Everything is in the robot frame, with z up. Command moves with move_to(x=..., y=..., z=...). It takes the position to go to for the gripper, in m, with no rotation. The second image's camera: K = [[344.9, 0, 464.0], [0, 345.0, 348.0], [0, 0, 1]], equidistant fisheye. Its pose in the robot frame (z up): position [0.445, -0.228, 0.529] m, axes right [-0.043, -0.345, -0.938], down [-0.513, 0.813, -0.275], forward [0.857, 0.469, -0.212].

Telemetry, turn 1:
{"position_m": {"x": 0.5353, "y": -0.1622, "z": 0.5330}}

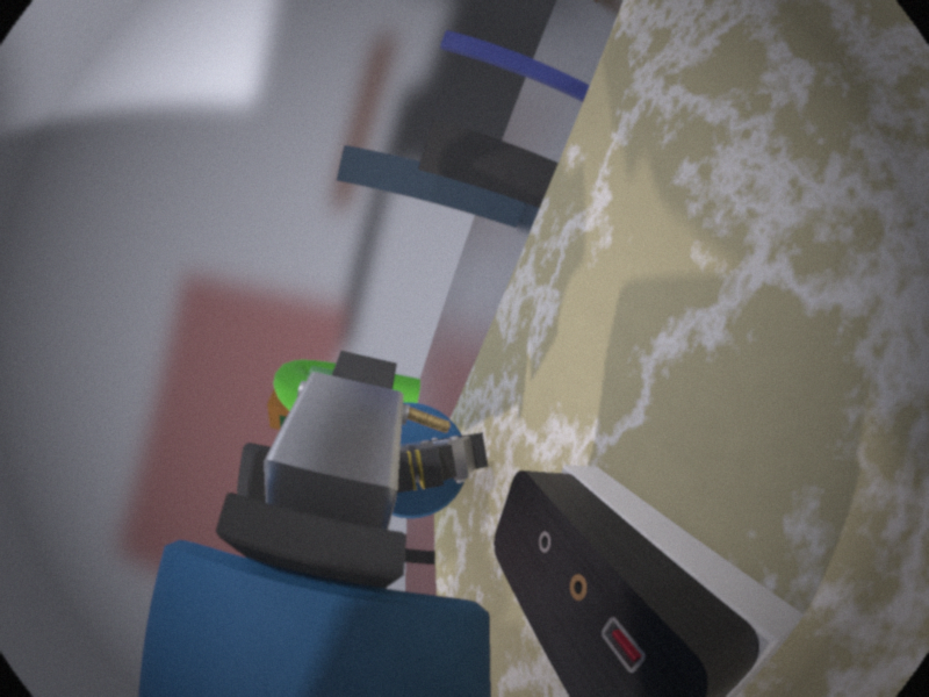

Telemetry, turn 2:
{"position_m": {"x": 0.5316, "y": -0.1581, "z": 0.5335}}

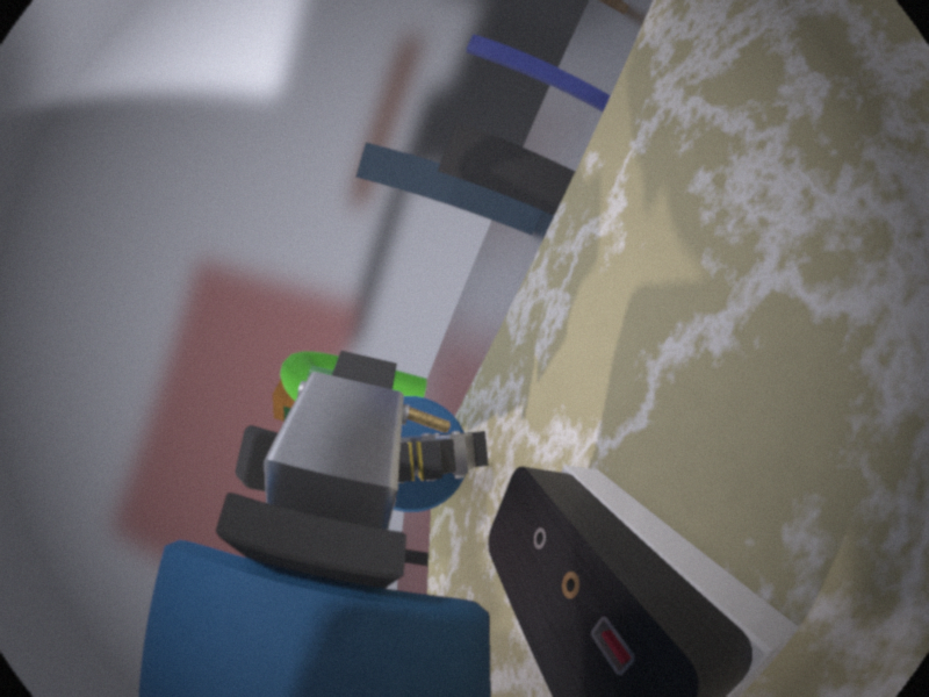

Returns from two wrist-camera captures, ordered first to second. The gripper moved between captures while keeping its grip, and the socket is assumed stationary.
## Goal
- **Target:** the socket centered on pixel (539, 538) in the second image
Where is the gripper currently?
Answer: {"x": 0.5316, "y": -0.1581, "z": 0.5335}
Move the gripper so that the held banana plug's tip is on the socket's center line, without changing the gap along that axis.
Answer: move_to(x=0.4987, y=-0.1512, z=0.5335)
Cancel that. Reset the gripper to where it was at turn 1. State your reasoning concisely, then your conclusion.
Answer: Now at {"x": 0.5316, "y": -0.1581, "z": 0.5335}
Move by {"x": 0.0037, "y": -0.0041, "z": -0.0005}
x: 0.5316 + 0.0037 = 0.5353
y: -0.1581 - 0.0041 = -0.1622
z: 0.5335 - 0.0005 = 0.5330
Final answer: move_to(x=0.5353, y=-0.1622, z=0.5330)
